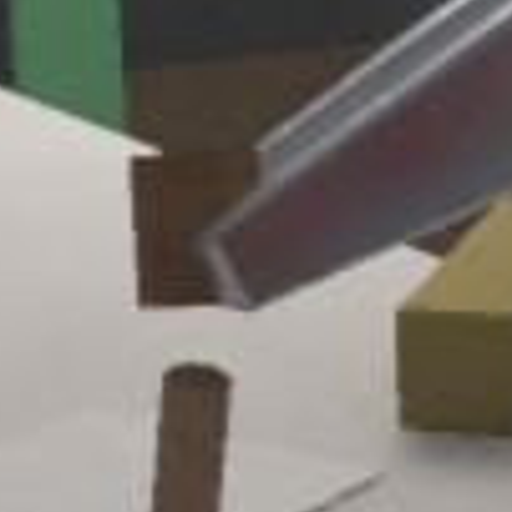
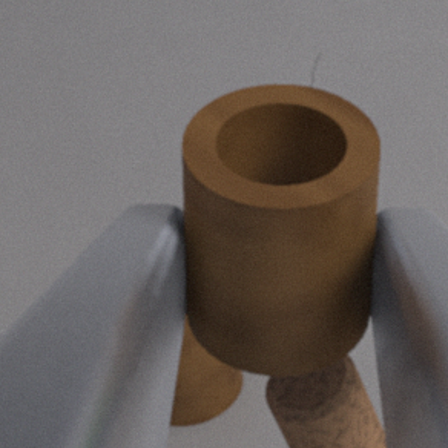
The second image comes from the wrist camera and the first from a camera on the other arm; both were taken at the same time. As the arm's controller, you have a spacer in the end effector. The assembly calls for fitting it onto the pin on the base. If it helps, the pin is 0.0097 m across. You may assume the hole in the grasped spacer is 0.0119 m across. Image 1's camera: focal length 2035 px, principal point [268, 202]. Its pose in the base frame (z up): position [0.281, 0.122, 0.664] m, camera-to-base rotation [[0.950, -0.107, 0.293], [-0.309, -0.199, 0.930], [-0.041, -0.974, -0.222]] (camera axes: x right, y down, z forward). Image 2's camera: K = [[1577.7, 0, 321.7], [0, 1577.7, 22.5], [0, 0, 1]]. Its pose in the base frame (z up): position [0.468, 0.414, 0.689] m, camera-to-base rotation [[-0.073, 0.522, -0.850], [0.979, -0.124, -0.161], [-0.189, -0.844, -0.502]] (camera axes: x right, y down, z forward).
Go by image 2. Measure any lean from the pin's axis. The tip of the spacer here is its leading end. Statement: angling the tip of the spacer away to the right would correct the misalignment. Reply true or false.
true
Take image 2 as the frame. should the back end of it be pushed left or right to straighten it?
left
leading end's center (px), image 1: [203, 303]
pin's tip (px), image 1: [197, 373]
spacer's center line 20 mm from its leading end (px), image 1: [193, 158]
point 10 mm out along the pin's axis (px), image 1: [204, 305]
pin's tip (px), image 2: [308, 377]
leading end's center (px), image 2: [278, 310]
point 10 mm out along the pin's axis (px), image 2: [277, 312]
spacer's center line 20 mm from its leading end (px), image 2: [281, 149]
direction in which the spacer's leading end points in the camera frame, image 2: [-0.03, 0.83, 0.56]
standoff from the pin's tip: 10.3 mm
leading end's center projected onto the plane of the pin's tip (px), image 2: [309, 377]
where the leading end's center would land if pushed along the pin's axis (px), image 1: [197, 372]
